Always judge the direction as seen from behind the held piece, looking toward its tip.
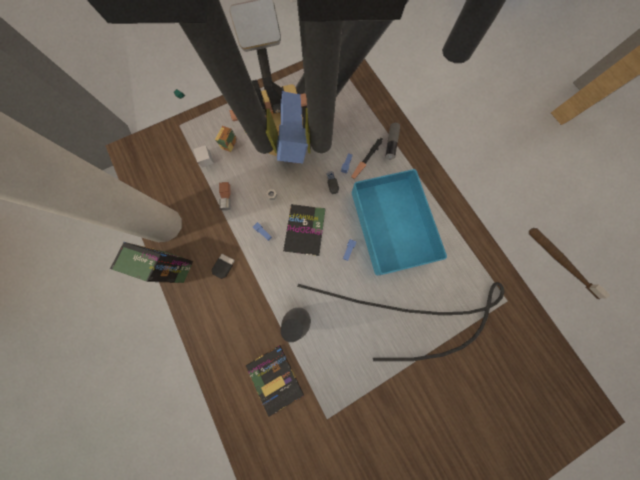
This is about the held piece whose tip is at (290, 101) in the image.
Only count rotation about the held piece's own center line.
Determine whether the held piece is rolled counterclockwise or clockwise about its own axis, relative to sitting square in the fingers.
Clockwise
